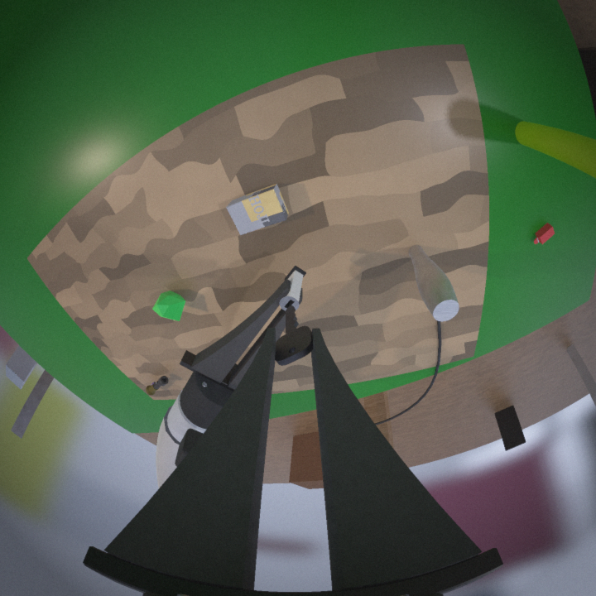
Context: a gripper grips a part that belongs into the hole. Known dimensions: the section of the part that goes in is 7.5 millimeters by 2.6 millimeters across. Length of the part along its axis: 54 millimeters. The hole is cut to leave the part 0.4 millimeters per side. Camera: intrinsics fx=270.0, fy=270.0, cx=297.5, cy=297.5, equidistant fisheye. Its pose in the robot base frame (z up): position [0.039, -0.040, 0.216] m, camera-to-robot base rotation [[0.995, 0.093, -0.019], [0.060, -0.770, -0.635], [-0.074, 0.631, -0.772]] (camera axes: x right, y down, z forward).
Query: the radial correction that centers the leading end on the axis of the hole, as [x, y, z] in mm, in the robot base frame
[-2.1, -2.6, 0.0]
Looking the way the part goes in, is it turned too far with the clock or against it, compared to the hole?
With it
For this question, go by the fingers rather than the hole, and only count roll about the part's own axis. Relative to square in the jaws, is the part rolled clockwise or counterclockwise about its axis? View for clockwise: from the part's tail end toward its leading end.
counterclockwise
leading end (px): [291, 307]
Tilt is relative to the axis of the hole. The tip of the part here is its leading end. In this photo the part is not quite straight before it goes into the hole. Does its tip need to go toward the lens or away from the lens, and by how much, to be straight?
Toward the lens, 14°
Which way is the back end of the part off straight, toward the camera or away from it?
Toward the camera, by 14°.
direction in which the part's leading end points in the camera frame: [-0.05, -0.43, 0.90]
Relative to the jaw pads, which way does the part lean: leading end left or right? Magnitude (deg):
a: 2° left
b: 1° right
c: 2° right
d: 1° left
a
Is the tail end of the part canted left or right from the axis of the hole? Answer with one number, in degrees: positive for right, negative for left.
7
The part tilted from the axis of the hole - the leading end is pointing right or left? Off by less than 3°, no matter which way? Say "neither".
left
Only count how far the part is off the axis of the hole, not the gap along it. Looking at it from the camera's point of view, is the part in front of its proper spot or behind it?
front
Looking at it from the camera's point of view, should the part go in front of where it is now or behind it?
behind
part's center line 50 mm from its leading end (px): [294, 353]
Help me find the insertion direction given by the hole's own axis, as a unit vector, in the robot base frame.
[0.03, -0.02, -1.00]
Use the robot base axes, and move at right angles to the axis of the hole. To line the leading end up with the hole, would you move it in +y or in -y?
-y
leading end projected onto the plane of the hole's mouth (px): [292, 301]
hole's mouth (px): [289, 304]
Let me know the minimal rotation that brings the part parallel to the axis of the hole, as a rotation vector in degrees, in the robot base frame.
[13, -8, 1]
